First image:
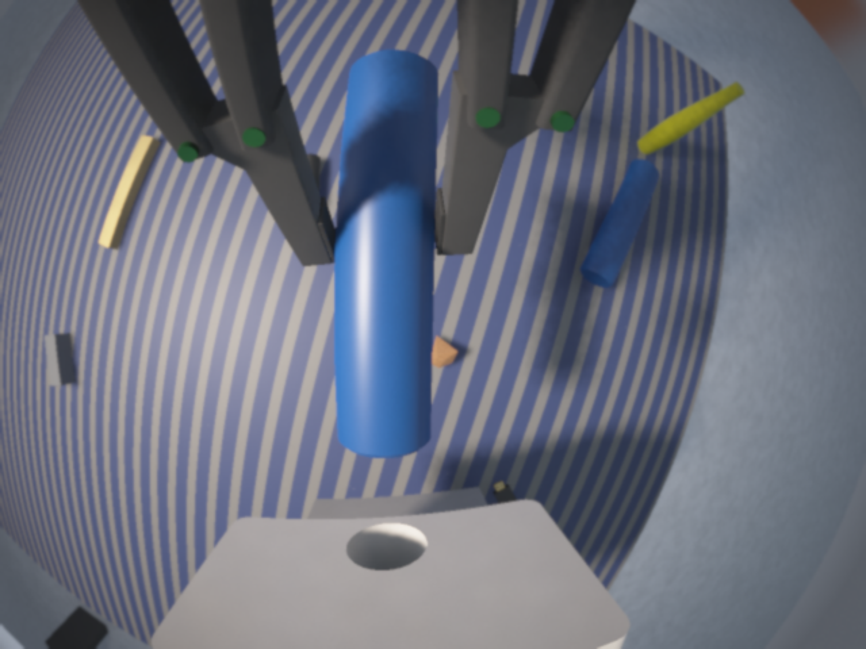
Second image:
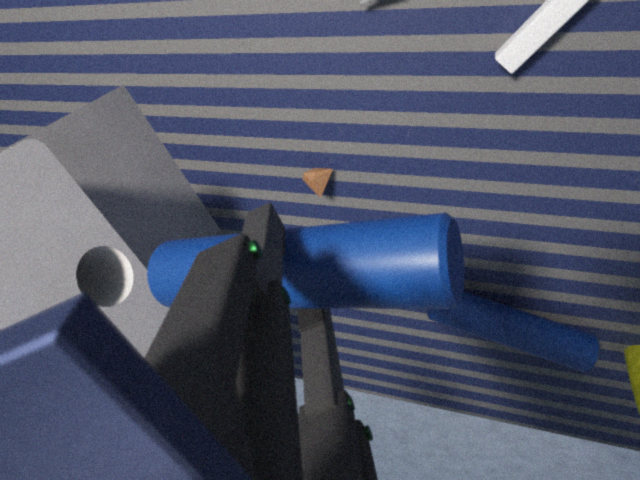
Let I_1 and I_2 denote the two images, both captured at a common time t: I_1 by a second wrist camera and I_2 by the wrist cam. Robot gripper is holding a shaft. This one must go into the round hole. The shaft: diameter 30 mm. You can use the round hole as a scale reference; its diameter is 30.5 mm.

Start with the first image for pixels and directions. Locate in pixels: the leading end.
(384, 440)

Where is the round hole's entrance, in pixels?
(386, 545)

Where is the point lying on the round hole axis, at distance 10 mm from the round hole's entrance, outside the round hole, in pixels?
(382, 524)

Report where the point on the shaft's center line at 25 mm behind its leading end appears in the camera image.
(383, 366)

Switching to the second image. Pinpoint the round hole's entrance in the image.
(106, 276)

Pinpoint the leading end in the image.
(172, 274)

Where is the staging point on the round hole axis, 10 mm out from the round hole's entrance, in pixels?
(119, 273)

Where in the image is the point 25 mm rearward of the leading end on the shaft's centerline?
(214, 271)

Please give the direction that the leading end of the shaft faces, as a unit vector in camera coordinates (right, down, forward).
[-0.88, 0.07, 0.48]

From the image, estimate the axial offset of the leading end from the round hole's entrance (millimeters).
44.8

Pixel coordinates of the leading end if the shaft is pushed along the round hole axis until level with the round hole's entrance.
(108, 286)

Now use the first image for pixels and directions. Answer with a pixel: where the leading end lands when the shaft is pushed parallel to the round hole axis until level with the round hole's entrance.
(398, 548)

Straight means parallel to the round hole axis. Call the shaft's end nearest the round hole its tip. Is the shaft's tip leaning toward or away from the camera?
It's leaning away from the camera.

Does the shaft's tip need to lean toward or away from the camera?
It needs to lean toward the camera.

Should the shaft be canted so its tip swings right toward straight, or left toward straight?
Right

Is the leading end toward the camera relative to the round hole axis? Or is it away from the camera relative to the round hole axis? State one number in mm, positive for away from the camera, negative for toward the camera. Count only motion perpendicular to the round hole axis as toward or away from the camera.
-3.1

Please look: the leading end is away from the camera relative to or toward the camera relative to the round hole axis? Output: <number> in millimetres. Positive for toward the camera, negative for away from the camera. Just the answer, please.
3.1

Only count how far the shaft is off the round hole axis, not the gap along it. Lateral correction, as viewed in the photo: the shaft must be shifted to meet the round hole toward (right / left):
Left

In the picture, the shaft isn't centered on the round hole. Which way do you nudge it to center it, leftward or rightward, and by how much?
Leftward, 4.4 mm
